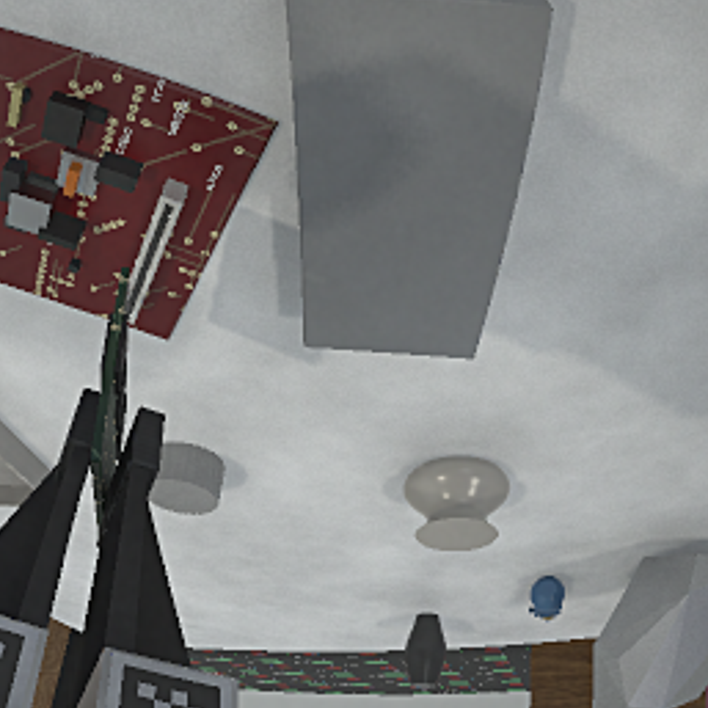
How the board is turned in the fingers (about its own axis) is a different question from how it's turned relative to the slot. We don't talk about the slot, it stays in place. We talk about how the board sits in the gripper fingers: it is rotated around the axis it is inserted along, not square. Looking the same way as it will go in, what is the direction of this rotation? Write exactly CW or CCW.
CCW
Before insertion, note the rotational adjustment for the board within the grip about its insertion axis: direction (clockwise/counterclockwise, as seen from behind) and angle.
Clockwise, 12°
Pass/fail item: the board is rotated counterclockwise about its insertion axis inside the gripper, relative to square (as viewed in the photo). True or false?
True
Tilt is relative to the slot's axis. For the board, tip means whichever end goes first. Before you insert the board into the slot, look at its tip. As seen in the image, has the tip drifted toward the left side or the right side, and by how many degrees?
The left side, 8 degrees
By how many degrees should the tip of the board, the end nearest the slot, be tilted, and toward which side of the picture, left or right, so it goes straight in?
8° to the right
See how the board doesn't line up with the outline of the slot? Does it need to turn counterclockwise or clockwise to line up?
clockwise
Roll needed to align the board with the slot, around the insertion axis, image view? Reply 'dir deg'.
cw 12
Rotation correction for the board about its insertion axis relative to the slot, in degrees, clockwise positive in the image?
+12
